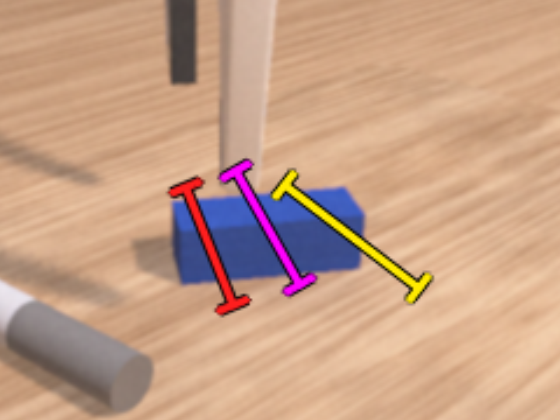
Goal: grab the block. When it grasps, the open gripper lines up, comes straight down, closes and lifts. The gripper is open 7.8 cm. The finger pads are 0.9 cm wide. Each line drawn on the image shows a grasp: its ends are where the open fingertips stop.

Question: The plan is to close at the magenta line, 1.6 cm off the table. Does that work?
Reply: Yes.
